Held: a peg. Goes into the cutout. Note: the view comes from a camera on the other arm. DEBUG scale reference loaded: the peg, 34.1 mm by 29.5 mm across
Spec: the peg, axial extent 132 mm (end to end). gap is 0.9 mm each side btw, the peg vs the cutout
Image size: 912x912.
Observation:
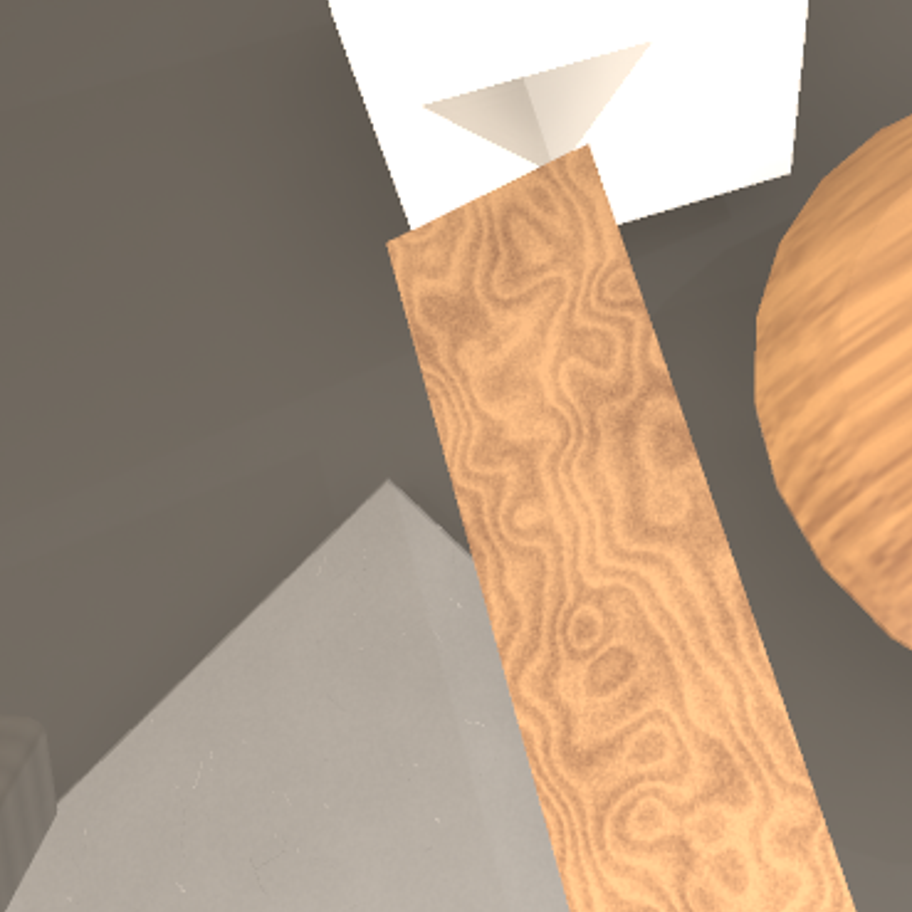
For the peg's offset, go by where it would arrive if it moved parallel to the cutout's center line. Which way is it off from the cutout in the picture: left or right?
Left
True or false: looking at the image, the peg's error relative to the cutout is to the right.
False
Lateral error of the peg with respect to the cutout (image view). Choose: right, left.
Left
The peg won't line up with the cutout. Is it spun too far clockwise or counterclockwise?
It's spun 21° too far counterclockwise.
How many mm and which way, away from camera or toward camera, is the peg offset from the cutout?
1.5 mm away from the camera.
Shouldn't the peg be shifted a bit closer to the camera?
Yes
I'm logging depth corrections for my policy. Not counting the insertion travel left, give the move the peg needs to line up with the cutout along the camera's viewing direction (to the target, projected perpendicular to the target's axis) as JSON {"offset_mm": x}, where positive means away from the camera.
{"offset_mm": -1.5}
